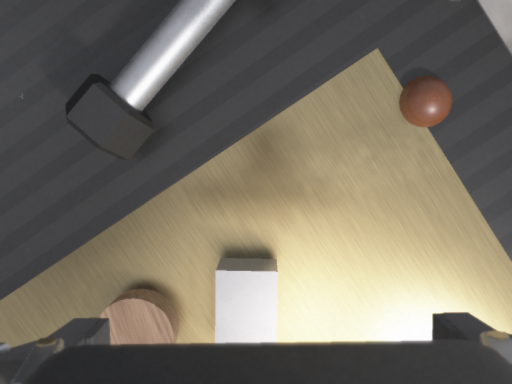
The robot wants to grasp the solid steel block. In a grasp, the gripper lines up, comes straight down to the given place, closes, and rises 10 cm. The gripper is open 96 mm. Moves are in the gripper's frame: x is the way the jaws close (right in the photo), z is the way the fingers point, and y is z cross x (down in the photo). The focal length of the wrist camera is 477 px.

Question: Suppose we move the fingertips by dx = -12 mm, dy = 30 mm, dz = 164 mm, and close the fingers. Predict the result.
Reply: It's held firmly, and lifts cleanly.

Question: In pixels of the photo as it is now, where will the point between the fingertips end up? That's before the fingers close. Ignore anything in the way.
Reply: (249, 279)

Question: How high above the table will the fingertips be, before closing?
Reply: 13 mm
